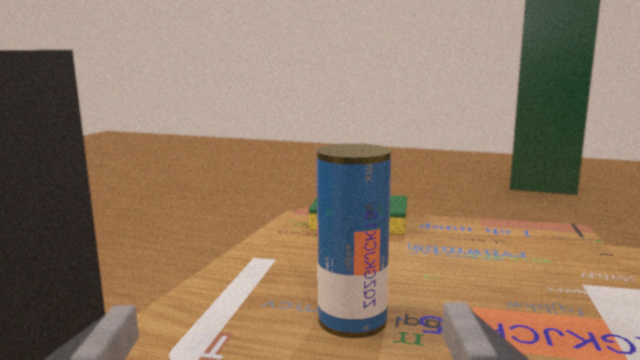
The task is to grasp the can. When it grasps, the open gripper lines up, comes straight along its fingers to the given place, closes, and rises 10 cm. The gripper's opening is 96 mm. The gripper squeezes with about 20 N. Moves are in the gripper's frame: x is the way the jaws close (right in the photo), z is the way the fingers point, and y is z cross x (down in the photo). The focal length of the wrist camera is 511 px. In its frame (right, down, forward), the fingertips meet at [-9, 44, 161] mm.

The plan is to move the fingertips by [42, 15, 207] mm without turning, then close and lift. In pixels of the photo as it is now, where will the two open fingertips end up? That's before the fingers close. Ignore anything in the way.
[297, 192] and [431, 190]

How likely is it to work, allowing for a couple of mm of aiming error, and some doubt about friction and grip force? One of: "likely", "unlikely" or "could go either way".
could go either way

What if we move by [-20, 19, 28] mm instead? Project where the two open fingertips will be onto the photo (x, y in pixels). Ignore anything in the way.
[114, 330] and [369, 328]

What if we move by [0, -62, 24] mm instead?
[144, 114] and [434, 111]
